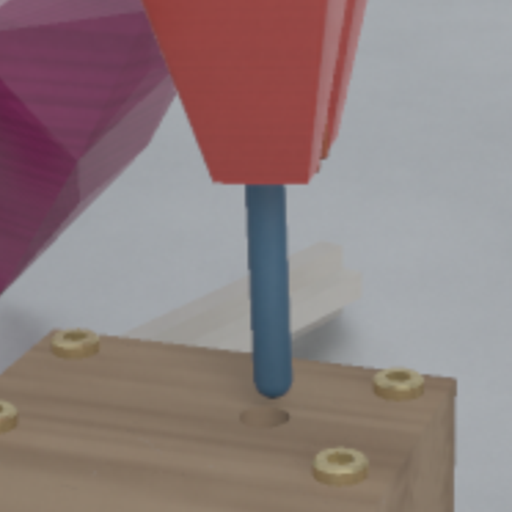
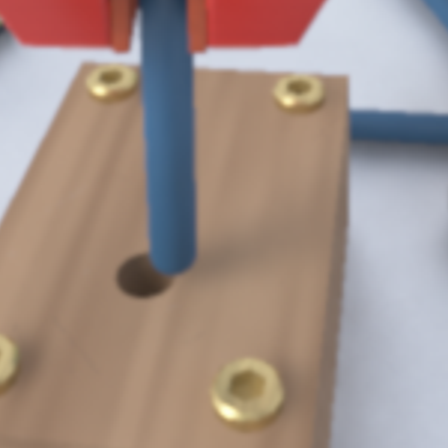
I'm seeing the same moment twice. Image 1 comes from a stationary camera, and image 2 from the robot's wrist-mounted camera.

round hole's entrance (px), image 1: [264, 417]
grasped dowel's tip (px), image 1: [273, 397]
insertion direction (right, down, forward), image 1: [0.02, 0.94, 0.35]
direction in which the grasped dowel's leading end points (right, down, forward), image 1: [0.04, 0.95, 0.30]
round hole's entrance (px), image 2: [146, 274]
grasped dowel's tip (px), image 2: [174, 268]
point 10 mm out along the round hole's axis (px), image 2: [136, 192]
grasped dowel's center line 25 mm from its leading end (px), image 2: [166, 36]
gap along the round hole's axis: 1.3 mm
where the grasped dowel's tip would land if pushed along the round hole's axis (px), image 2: [175, 278]
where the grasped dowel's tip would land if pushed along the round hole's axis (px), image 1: [274, 407]
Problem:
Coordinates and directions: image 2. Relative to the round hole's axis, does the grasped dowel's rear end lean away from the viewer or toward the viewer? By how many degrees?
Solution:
away, 1 deg
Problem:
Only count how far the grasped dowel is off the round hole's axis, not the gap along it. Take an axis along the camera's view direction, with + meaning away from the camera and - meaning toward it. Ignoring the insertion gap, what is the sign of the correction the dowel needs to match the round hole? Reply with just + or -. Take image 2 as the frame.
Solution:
+
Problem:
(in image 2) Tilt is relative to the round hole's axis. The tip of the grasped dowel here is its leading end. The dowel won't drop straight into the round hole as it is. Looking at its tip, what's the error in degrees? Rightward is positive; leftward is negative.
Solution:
-3°
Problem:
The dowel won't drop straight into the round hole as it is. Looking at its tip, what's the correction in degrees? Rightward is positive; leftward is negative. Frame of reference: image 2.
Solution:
+3°
